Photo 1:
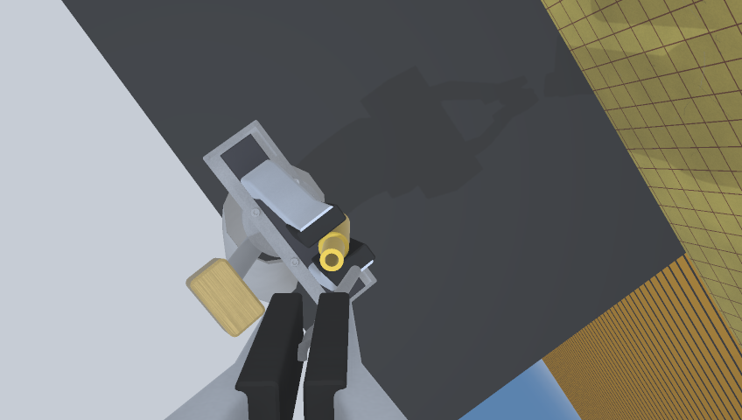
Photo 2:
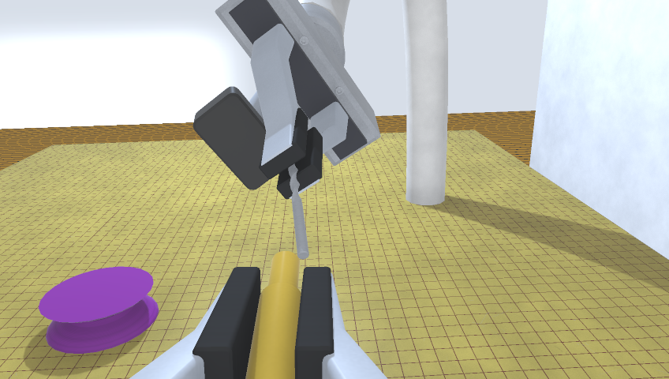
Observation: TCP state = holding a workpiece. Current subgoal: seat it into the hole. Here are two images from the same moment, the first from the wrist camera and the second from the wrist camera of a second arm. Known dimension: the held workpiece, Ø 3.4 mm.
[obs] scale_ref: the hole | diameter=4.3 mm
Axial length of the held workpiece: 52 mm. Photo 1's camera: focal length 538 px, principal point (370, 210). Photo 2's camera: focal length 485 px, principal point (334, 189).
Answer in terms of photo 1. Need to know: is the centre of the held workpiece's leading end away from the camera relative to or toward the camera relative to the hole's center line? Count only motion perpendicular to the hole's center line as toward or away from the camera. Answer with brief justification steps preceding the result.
Photo 1: leading end at (355, 270), hole at (331, 260)
Photo 2: leading end at (303, 256), hole at (285, 262)
Let g be the gap along the axis, d the offset away from photo 1's camera, and s the offset to the right in photo 1
s ≈ 7.4 mm
In photo 1 it looks 2.1 mm out along the axis: 0.31 g + 0.95 d - 0.07 s = 2.1
In photo 2 it looks 2.3 mm out along the axis: 0.6 g + 0.59 d - 0.54 s = 2.3
Solving: g = 11.5 mm, d = -1.0 mm
Answer: Toward
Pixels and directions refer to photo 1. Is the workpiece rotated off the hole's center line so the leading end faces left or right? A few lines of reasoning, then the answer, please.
Leading end at (355, 270)
50 mm back along its center line: (302, 351)
If it were straight, that would be at (355, 352)
The difference has a component of 53.4 px left
At about 5.04 px/mm, that's 53.4 / 5.04 = 10.6 mm
Its tail end leans asin(10.6 / 50) = 12° that way, so its leading end points right
Answer: Right
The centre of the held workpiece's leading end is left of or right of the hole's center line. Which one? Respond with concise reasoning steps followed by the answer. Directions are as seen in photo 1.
Leading end at (355, 270), hole at (331, 260)
Gap along the axis ≈ 11.2 mm
Pushed straight in, it lands at (355, 258)
Its miss has a component of 23.9 px right
Scale that way ≈ 3.24 px/mm
Offset = 23.9 / 3.24 = 7.4 mm
Answer: Right
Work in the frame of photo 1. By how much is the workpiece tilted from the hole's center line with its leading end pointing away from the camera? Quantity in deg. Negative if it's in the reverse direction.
-1
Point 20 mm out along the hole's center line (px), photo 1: (328, 282)
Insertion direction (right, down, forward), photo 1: [-0.03, -0.21, 0.98]
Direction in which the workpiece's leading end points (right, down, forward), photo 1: [0.19, -0.22, 0.96]
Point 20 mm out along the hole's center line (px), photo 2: (290, 221)
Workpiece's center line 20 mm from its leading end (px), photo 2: (298, 210)
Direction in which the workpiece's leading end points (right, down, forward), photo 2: [0.14, 0.62, -0.77]
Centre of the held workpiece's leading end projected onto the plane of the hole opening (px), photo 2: (301, 281)
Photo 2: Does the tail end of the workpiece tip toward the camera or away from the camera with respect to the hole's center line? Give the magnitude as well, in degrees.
10 degrees toward
